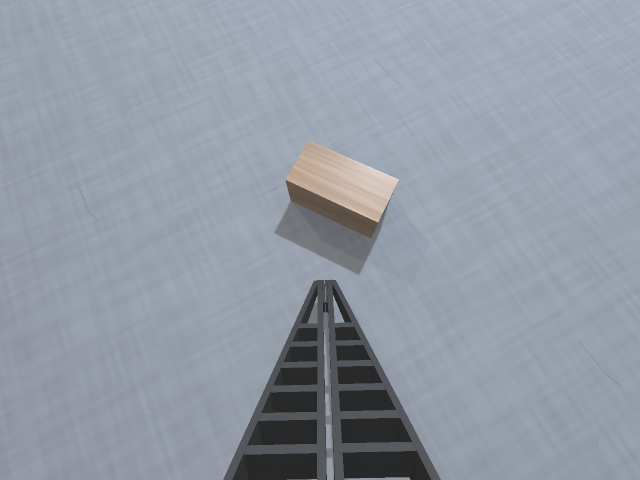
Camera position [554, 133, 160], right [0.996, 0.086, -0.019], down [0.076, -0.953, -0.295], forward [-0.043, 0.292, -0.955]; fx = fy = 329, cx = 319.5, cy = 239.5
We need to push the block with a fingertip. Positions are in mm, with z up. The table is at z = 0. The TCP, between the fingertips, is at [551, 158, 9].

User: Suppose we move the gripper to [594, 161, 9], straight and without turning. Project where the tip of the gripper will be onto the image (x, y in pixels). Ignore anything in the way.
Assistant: [417, 284]

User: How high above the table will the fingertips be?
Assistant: 9 mm

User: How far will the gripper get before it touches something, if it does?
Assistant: All the way

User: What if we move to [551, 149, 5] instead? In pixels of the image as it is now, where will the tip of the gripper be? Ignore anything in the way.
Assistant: [323, 304]
